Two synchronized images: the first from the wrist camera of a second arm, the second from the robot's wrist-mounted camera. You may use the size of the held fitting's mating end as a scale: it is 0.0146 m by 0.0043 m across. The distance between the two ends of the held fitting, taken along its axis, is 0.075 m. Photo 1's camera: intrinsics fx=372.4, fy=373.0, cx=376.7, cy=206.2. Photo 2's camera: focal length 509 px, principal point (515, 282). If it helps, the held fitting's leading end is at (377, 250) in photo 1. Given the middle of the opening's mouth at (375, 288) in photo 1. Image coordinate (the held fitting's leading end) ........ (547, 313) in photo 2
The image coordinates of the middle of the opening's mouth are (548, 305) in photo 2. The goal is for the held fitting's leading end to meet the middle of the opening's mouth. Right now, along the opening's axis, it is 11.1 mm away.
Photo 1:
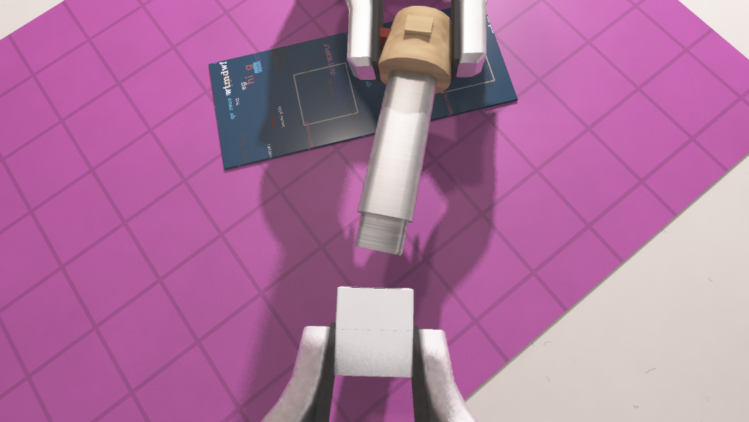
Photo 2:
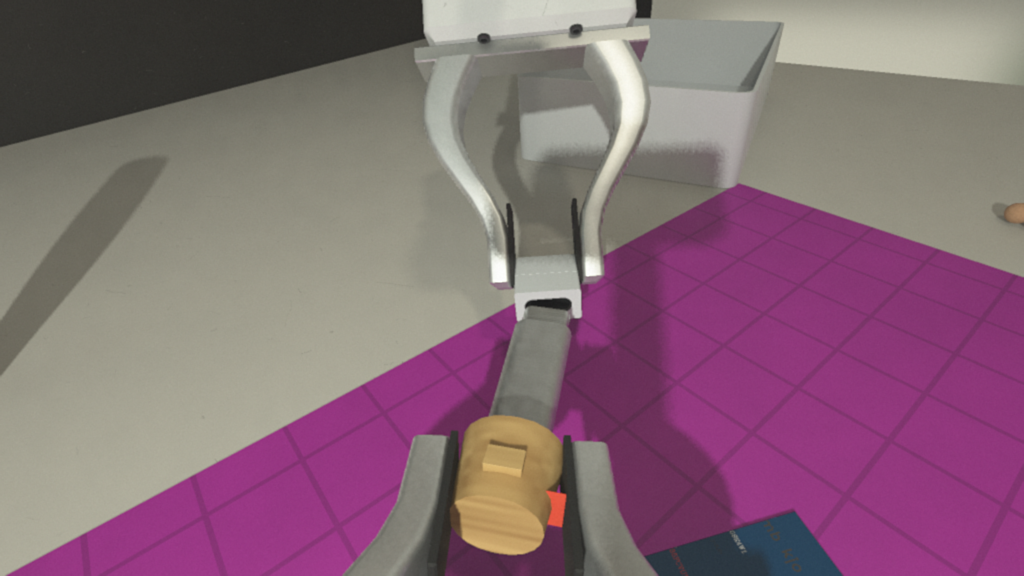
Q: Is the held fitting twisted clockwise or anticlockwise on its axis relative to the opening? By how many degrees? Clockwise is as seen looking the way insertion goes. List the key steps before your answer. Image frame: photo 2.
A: Across its tip, its midline runs from (526, 310) to (568, 316)
Matched to the opening, that would run from (526, 312) to (568, 314)
So it's rolled about 7° clockwise
=> Clockwise, 7°
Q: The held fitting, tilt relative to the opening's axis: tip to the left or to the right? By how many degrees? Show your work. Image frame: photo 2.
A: Tip at (547, 313)
50 mm back along its center line: (518, 431)
If it were straight, that would be at (555, 438)
The difference has a component of 36.3 px to the left
At about 4.2 px/mm, that's 36.3 / 4.2 = 8.6 mm
Its tail end leans asin(8.6 / 50) = 10° that way, so its tip points to the right
=> Right, 10°
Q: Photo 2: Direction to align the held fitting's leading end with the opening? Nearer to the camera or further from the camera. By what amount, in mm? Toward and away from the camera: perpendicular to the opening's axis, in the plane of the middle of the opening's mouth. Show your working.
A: Photo 2: tip at (547, 313), opening at (548, 305)
Photo 1: tip at (377, 250), opening at (375, 288)
Let g be the gap along the axis, d the offset away from photo 2's camera, and s the offset to the right in photo 2
s ≈ -0.4 mm
In photo 2 it looks 2.4 mm out along the axis: 0.58 g + 0.81 d = 2.4
In photo 1 it looks 10.9 mm out along the axis: 1.0 g + 0.03 d = 10.9
Solving: g = 11.0 mm, d = -4.9 mm
=> Further, 4.9 mm
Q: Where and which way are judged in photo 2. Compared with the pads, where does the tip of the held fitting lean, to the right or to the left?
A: Right
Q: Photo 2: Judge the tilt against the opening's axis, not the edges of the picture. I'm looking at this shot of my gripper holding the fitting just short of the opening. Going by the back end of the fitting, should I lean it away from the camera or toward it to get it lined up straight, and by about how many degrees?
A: Away from the camera, 2°
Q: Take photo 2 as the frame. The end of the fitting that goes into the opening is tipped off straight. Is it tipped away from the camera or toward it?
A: away
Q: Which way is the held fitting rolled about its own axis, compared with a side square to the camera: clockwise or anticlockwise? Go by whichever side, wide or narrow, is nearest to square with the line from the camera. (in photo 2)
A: Anticlockwise
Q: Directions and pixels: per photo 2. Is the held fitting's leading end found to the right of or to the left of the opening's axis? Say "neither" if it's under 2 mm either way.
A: neither
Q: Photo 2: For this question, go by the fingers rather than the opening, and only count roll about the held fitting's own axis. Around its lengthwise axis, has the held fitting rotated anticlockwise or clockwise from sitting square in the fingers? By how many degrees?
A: 0°
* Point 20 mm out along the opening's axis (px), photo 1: (377, 223)
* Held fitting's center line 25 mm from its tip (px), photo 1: (394, 170)
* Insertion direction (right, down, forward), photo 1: [-0.03, 0.98, -0.18]
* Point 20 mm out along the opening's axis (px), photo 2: (550, 343)
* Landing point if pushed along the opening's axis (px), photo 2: (546, 293)
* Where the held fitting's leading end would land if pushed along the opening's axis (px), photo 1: (376, 288)
